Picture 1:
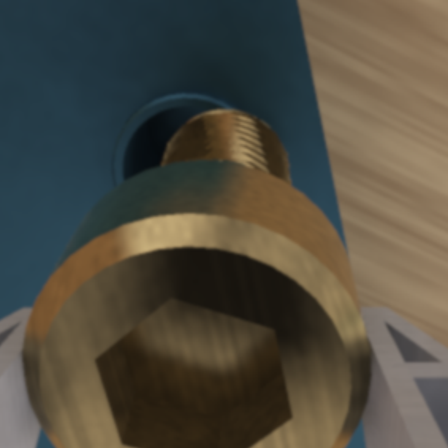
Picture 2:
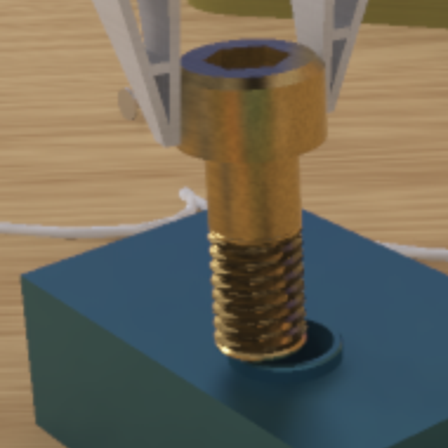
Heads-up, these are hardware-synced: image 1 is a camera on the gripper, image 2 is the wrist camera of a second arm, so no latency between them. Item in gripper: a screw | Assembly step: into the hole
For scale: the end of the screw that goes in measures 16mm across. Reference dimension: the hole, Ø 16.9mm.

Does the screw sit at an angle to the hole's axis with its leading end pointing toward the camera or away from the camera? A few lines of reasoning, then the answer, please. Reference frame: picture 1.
If it were straight, the screw would be seen about 16° from end-on
It's seen about 18° from end-on
Its back end leans 18 - 16 = 2° away from the camera, so its leading end points toward the camera
Answer: Toward
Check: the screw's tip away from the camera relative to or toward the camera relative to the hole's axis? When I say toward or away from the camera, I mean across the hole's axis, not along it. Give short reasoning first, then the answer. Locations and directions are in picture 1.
Picture 1: leading end at (226, 168), hole at (188, 171)
Picture 2: leading end at (260, 342), hole at (284, 340)
Let g be the gap along the axis, d the offset away from picture 1's camera, and s the offset to the right in picture 1
s ≈ 4.6 mm
In picture 1 it looks -1.7 mm out along the axis: 0.28 g + 0.96 d - 0.08 s = -1.7
In picture 2 it looks -0.1 mm out along the axis: 0.88 g + 0.46 d - 0.11 s = -0.1
Solving: g = 1.4 mm, d = -1.8 mm
Answer: Toward
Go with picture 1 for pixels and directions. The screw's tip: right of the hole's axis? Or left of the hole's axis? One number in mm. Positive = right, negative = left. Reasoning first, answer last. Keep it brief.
Leading end at (226, 168), hole at (188, 171)
Gap along the axis ≈ 1.4 mm
Pushed straight in, it lands at (227, 165)
Its miss has a component of 36.4 px right
Scale that way ≈ 7.85 px/mm
Offset = 36.4 / 7.85 = 4.6 mm
Answer: 4.6
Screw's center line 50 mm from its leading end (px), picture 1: (195, 388)
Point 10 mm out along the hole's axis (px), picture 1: (182, 195)
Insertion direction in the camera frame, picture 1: [-0.01, -0.37, 0.93]
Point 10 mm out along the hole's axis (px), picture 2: (282, 288)
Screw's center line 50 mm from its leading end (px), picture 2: (247, 58)
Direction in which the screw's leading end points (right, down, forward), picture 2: [0.06, 0.94, 0.34]
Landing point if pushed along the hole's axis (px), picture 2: (261, 349)
